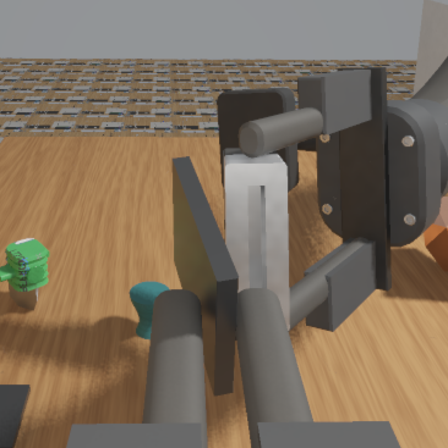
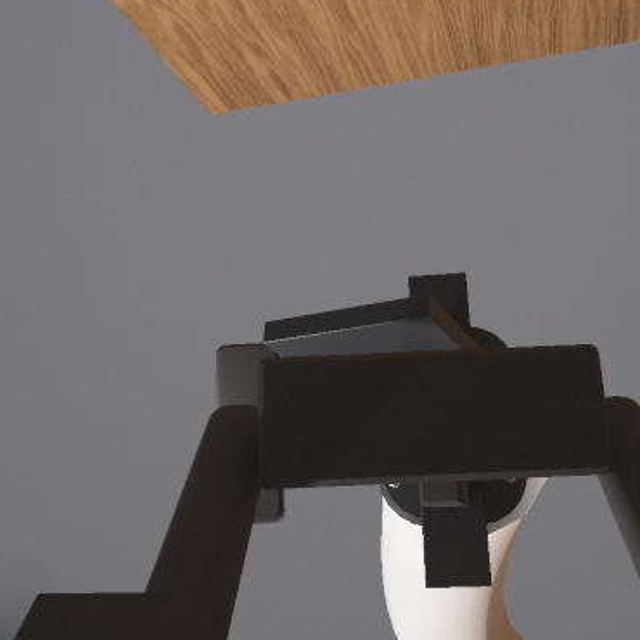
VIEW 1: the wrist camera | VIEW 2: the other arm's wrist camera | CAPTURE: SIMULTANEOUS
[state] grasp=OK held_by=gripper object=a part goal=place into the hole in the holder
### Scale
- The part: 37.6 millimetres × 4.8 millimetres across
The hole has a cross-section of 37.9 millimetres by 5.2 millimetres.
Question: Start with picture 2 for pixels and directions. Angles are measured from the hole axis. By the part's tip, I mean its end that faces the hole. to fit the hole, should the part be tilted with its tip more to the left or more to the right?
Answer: right
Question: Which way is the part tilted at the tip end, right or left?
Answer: Left
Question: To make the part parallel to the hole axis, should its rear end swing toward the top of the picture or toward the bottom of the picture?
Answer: Up
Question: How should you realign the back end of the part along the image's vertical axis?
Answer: Tilt it up
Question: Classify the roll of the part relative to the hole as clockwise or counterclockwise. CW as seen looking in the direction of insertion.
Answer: Counterclockwise
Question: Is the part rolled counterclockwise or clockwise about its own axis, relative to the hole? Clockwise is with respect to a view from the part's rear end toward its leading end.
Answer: Counterclockwise
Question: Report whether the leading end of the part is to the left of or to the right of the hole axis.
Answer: Left
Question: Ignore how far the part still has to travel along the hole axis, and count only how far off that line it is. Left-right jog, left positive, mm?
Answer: -14.4 mm
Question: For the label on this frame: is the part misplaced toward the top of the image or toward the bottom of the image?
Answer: Top
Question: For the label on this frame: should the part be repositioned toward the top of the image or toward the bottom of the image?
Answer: Bottom
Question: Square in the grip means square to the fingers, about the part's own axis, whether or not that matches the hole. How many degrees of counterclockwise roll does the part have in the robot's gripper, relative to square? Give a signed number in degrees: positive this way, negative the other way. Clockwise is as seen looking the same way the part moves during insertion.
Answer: -1
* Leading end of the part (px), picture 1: [181, 211]
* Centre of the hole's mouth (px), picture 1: [257, 248]
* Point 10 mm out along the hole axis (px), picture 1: [260, 258]
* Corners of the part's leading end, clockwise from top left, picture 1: [171, 158], [189, 155], [189, 258], [173, 261]
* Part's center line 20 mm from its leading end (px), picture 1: [197, 259]
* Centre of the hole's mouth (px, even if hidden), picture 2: [418, 428]
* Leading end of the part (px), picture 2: [342, 319]
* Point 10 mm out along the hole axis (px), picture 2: [415, 431]
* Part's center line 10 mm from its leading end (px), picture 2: [364, 337]
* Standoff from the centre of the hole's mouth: 8.9 mm
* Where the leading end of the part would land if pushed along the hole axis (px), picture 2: [341, 311]
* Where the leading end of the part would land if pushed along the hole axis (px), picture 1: [182, 204]
